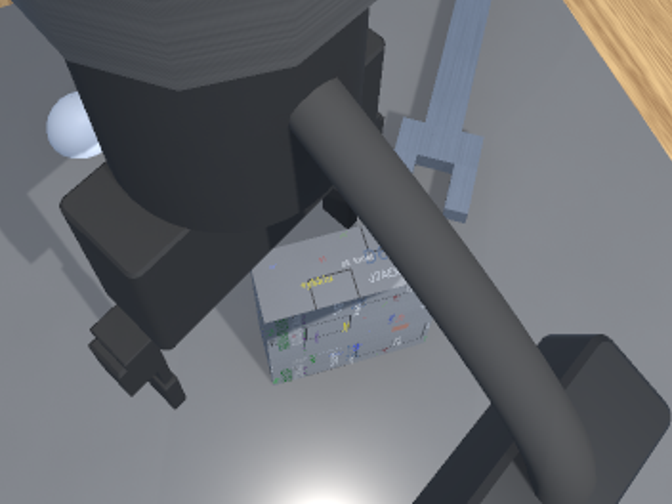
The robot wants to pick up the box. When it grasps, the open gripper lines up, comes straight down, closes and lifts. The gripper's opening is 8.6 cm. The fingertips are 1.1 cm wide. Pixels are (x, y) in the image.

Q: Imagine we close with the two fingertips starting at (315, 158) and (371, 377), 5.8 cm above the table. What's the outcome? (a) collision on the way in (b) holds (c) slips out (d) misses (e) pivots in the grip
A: b
